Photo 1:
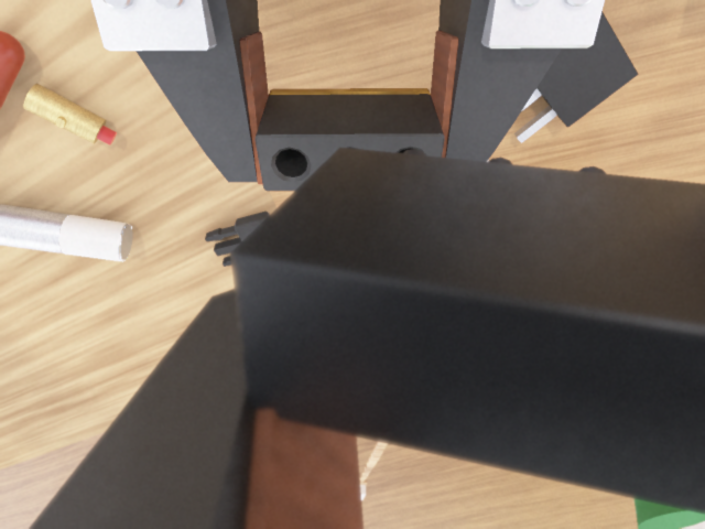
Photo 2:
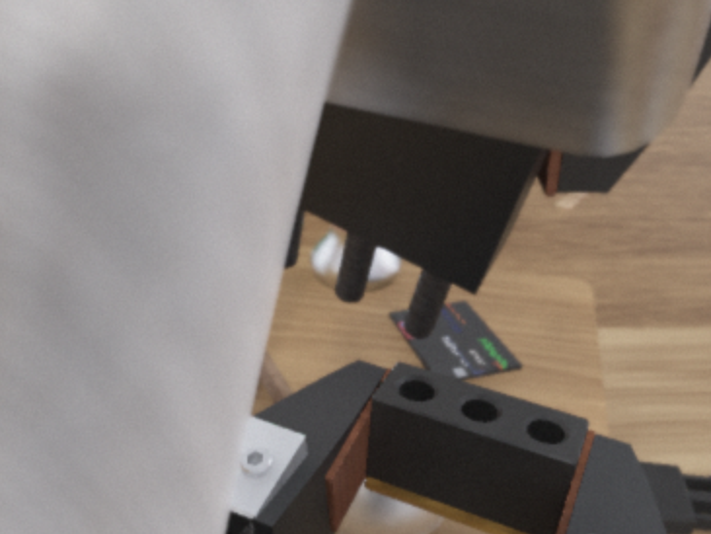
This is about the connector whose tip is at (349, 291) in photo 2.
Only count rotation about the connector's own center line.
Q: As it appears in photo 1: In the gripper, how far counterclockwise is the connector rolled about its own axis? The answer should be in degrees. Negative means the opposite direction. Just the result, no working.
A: -25
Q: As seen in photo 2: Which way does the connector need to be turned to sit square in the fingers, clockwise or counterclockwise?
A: counterclockwise
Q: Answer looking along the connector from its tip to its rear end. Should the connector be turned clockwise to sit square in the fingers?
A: yes
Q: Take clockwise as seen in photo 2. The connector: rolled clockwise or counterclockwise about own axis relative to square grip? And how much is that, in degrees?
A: clockwise, 25 deg
